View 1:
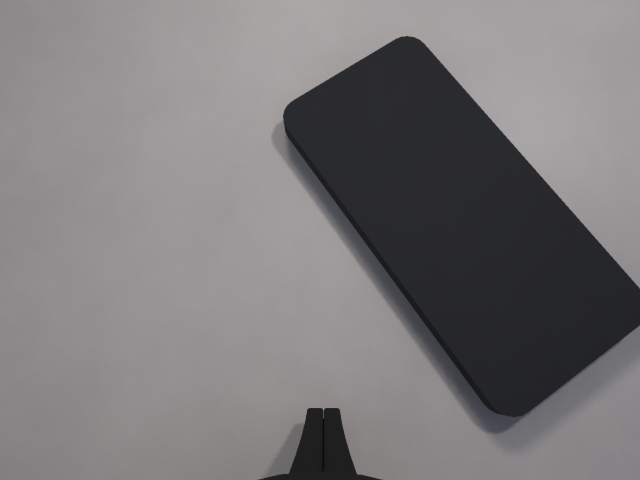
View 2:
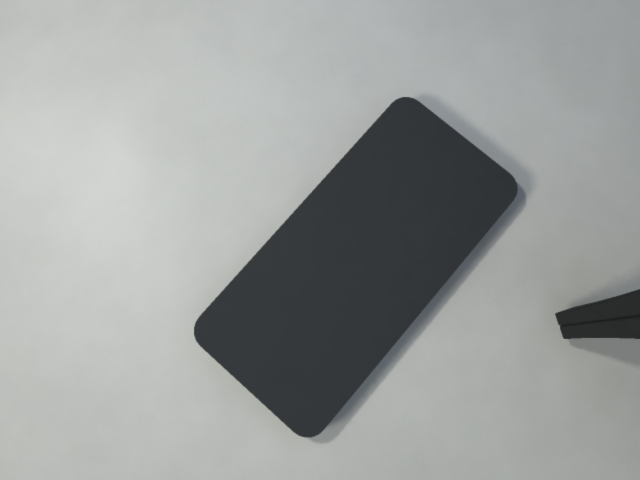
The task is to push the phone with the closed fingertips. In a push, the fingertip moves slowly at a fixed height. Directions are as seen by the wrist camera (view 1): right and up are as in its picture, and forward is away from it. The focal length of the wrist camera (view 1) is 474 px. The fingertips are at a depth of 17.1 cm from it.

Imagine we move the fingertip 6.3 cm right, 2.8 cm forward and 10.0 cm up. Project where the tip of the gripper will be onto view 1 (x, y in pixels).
(473, 160)

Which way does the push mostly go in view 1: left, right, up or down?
up

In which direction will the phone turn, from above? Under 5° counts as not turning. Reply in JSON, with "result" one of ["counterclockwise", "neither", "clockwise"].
{"result": "neither"}
